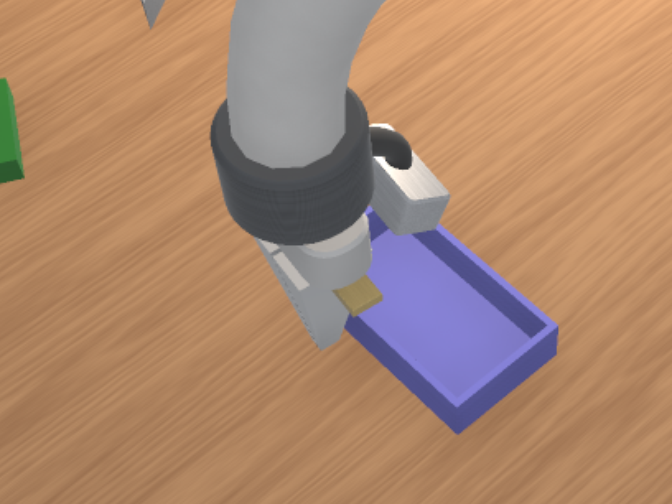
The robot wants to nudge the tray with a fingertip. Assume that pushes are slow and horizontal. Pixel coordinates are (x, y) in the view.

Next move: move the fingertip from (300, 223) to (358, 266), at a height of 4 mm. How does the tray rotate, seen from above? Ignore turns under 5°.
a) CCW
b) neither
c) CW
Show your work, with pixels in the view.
In the view, it goes mostly right.
The center of mass is at (425, 310). Projected to the push's height, it's at (426, 316).
The push's line passes through the center of mass.
Pushing right, through the center of mass, slides it with almost no turn.
Answer: b
